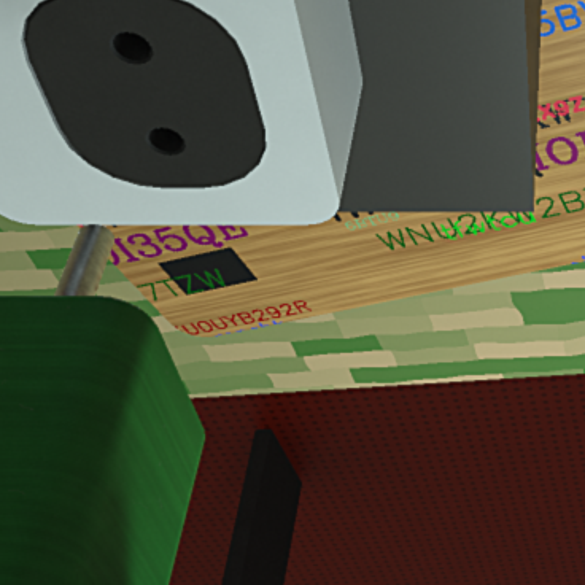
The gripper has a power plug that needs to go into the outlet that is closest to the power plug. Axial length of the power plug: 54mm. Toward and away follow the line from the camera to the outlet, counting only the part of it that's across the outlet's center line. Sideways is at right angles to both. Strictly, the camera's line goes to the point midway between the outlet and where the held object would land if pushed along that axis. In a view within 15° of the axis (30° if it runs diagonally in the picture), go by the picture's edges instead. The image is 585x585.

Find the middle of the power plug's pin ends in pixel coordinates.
(119, 279)
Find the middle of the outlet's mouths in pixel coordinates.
(149, 96)
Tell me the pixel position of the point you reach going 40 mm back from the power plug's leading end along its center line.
(22, 563)
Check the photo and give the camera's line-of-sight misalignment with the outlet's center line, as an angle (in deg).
46 deg
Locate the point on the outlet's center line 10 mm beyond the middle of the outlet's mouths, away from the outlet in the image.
(132, 142)
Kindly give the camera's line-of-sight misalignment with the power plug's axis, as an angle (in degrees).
54 deg
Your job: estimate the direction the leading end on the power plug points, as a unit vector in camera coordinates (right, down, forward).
[0.00, -0.74, 0.68]
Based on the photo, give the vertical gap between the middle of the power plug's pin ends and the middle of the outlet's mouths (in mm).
34.7 mm
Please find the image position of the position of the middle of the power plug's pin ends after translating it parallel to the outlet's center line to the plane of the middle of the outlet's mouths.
(180, 103)
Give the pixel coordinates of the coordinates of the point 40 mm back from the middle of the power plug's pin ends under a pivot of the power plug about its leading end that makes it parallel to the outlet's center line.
(22, 563)
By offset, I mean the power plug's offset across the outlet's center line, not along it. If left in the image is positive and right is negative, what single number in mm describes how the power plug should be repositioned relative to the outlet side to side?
+4.5 mm
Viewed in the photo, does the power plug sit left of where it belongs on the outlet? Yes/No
No
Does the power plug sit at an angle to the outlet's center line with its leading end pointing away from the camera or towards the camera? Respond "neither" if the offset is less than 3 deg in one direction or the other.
neither
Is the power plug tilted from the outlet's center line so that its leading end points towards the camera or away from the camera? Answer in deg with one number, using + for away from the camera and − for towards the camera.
0
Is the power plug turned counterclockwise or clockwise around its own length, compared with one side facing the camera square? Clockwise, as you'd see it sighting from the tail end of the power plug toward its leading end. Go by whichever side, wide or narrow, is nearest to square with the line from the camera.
counterclockwise
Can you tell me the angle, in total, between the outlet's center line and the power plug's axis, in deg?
0 deg
